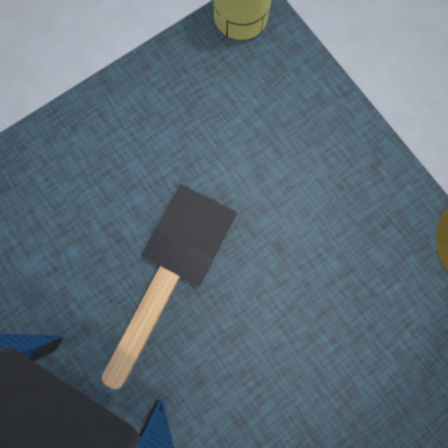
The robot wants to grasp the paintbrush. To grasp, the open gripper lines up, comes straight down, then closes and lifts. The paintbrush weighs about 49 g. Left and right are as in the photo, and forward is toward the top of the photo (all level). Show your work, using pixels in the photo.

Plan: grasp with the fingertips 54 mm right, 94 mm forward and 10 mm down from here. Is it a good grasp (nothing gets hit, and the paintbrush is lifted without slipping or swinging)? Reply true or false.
Open fingertips: (131, 234) and (219, 287)
Their height above the table: -6 mm
Way in: a finger hits the table at (217, 294).
Answer: false
